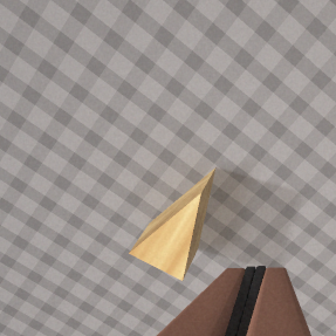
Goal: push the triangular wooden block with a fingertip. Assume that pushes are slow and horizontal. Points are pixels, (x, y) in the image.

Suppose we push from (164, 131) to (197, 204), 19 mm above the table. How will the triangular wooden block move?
It slides, and turns clockwise by about 30° (seen from above).
